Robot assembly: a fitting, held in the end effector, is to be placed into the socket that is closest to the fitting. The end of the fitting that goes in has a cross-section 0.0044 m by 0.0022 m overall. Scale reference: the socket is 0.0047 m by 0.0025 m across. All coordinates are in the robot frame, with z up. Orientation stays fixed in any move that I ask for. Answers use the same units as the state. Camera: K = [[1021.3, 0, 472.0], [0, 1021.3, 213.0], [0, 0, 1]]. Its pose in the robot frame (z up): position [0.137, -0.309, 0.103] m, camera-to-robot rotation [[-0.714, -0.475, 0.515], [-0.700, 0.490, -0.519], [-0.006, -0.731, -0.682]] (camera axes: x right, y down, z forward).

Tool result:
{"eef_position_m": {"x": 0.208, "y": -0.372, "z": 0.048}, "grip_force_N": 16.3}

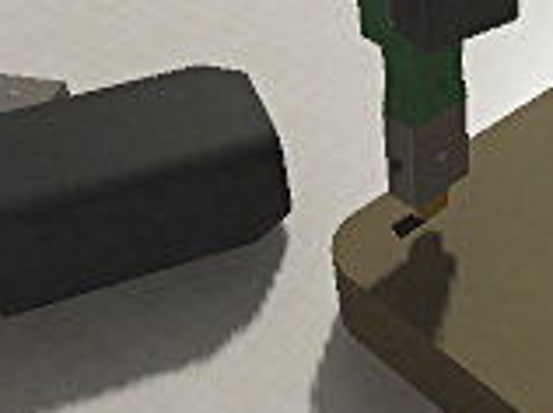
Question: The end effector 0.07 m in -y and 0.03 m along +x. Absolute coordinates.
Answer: {"x": 0.238, "y": -0.442, "z": 0.048}
